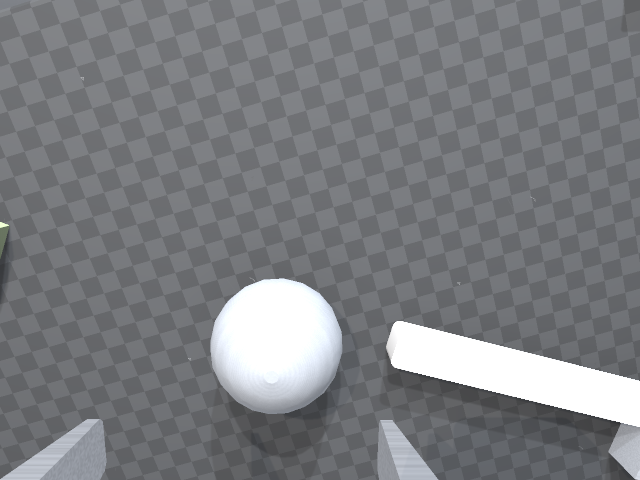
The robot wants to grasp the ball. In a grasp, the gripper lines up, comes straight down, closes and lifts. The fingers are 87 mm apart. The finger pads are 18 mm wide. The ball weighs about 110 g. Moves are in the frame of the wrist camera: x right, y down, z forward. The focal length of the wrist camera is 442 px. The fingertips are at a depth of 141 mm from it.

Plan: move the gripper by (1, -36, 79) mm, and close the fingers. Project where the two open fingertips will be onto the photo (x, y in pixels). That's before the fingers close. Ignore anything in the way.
(183, 295) and (358, 297)

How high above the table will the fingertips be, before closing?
47 mm

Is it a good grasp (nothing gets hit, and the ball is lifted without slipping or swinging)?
No

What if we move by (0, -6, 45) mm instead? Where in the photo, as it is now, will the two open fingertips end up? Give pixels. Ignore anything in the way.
(157, 377) and (364, 379)

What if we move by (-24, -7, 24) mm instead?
(72, 393) and (306, 395)

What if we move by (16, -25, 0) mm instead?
(154, 364) and (427, 366)

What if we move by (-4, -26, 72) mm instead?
(170, 318) and (350, 319)

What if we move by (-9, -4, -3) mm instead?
(69, 433) and (349, 434)

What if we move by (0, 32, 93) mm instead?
(190, 422) and (355, 422)

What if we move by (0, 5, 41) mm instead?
(153, 409) and (365, 410)
